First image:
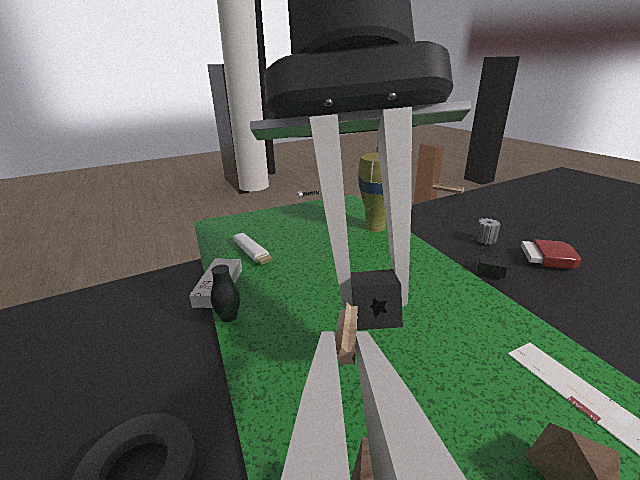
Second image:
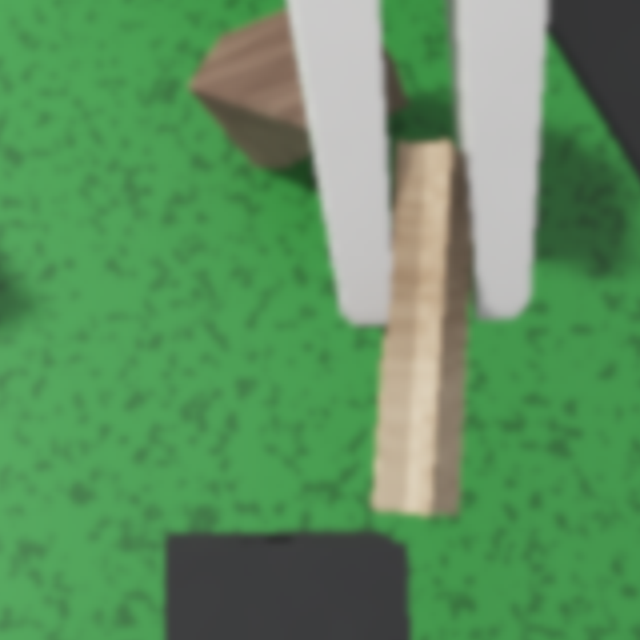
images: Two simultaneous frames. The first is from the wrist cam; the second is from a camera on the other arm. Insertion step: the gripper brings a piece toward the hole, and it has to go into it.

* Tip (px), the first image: [349, 310]
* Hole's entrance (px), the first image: [377, 307]
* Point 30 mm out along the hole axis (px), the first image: [386, 337]
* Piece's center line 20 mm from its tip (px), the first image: [347, 331]
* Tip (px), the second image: [412, 511]
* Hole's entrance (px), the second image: [277, 539]
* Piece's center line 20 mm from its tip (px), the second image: [422, 330]
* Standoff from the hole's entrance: 2.7 mm
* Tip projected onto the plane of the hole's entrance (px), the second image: [413, 536]
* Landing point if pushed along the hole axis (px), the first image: [349, 308]
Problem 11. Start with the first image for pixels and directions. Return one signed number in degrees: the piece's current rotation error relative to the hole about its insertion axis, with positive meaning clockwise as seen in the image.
5
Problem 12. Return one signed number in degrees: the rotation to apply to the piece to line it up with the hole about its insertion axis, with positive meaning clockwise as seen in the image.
-5
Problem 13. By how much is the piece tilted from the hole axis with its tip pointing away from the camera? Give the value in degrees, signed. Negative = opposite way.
-1
